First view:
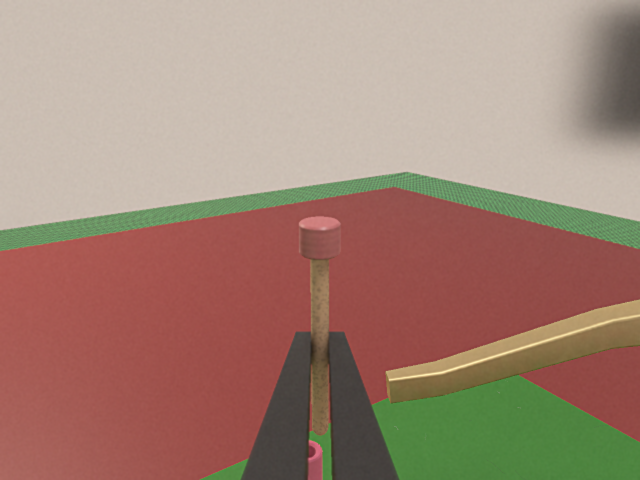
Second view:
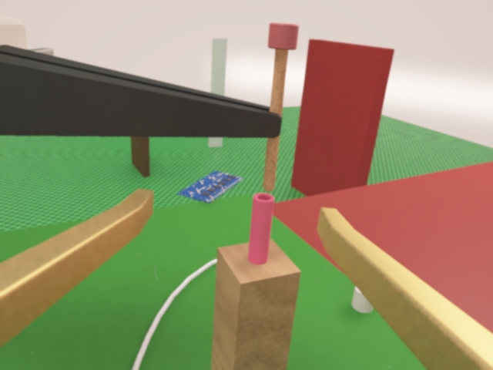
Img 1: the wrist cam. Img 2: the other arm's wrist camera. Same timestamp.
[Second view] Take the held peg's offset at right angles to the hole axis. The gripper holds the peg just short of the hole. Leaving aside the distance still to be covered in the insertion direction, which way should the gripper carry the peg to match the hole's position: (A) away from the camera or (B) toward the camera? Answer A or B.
A
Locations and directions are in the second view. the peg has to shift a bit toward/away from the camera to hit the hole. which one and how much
away, 3.9 mm
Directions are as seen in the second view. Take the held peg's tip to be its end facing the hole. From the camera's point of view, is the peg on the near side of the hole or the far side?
The near side.
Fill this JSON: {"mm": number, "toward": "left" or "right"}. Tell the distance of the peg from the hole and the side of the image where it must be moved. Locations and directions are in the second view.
{"mm": 1.6, "toward": "left"}
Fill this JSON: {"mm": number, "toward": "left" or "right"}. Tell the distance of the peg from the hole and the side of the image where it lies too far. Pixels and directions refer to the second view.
{"mm": 1.6, "toward": "right"}
